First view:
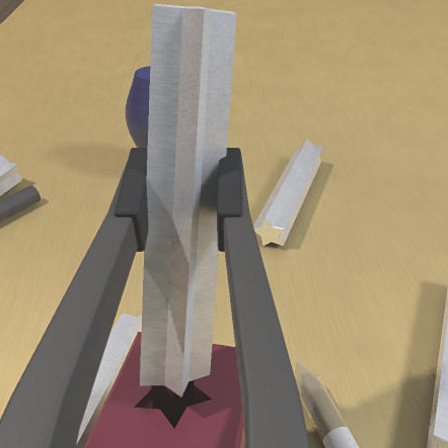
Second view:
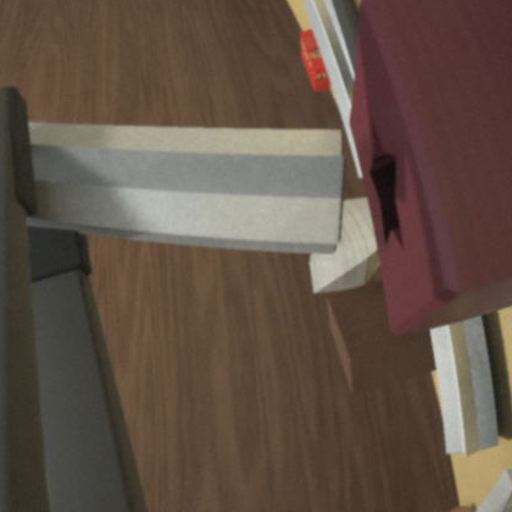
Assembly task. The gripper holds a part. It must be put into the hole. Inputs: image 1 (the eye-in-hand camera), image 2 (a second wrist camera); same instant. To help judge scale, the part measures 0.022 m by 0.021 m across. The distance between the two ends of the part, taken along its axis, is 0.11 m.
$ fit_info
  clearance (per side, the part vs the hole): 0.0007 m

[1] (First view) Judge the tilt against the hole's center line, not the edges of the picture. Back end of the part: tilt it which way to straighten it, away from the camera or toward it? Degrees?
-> Toward the camera, 12.9°
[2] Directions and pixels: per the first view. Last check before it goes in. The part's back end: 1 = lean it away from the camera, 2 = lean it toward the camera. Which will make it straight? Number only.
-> 2
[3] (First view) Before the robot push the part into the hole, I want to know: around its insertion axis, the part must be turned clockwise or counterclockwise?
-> Clockwise
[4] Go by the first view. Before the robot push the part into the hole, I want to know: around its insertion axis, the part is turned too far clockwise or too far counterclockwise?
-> Too far counterclockwise
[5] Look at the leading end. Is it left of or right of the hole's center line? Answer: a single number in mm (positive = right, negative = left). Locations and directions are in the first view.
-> 0.1
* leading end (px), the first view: (173, 374)
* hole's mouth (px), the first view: (173, 392)
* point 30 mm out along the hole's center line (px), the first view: (171, 323)
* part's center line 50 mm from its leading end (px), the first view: (180, 225)
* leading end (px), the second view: (341, 194)
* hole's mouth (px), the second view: (385, 188)
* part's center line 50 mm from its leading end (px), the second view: (75, 180)
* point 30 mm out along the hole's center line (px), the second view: (217, 220)
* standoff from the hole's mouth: 7.8 mm
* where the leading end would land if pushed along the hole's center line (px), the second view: (384, 185)
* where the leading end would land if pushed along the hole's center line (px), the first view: (173, 391)
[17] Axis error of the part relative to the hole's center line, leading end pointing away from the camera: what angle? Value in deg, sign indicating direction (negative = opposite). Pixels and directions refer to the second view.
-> -4.6
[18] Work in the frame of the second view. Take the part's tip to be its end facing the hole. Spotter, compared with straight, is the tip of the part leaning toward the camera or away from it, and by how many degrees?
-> Toward the camera, 4.6°
